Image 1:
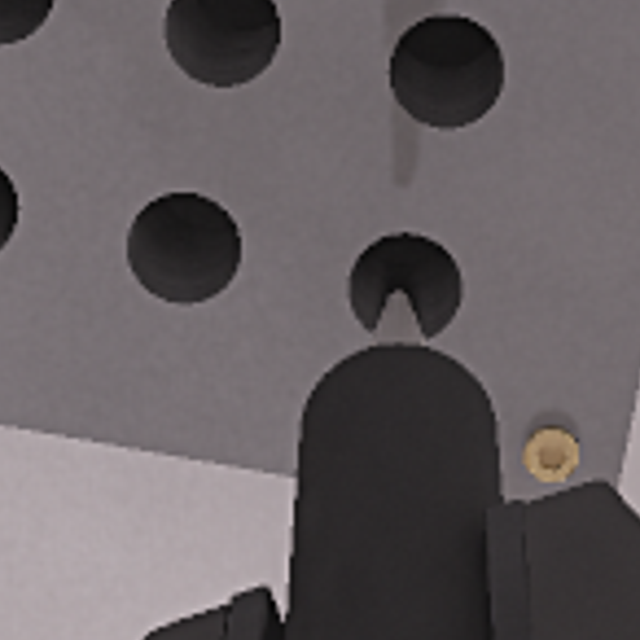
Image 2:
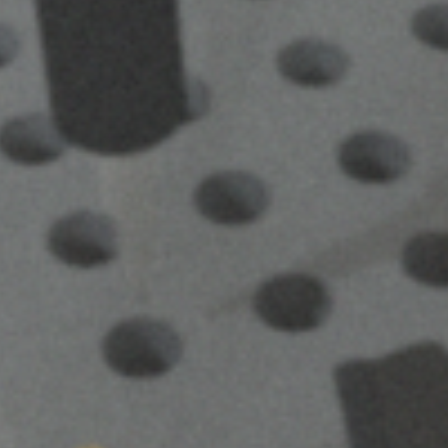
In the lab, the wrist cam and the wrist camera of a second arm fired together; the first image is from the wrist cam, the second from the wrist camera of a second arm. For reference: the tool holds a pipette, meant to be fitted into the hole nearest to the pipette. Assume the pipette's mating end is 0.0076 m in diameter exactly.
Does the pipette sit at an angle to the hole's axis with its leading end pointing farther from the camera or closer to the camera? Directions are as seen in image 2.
farther
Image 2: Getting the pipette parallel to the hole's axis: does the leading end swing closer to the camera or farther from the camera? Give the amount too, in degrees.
closer, 3 degrees
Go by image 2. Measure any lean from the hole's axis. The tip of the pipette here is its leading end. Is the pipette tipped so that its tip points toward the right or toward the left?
Its tip points toward the right.
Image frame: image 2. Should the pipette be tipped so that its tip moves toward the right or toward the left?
Its tip should move toward the left.
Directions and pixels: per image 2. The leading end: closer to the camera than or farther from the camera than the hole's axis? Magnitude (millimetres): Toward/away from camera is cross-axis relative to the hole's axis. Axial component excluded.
farther, 1 mm
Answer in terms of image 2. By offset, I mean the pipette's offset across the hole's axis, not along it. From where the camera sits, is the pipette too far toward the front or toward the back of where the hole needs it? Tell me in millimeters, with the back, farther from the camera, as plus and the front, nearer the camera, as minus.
+1 mm
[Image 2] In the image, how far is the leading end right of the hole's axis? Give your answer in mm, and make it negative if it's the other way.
0
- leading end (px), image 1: [397, 301]
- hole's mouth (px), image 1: [405, 288]
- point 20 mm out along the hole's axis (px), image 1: [402, 357]
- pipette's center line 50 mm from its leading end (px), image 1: [399, 575]
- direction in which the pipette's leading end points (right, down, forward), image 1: [-0.04, -0.29, 0.96]
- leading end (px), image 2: [143, 299]
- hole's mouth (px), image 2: [142, 347]
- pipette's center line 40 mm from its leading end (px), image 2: [107, 8]
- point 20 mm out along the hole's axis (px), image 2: [138, 206]
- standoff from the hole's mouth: 6 mm
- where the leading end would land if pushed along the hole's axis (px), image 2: [144, 342]
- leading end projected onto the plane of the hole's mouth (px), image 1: [399, 281]
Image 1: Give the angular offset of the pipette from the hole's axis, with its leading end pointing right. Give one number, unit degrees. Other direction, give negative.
-1
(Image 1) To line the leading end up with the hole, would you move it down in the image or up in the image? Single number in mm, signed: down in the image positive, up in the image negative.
1
